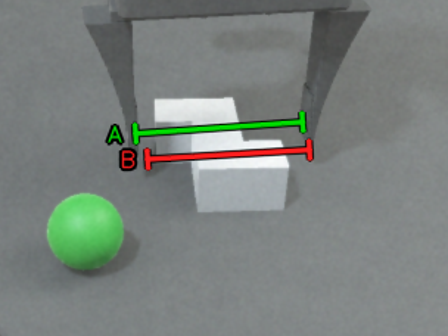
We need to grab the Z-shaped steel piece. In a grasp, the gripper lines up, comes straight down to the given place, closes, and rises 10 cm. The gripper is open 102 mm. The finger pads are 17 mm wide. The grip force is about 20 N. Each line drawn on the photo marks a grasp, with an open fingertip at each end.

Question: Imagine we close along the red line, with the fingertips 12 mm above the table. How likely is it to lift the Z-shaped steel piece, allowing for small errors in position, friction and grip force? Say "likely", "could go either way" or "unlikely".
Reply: likely
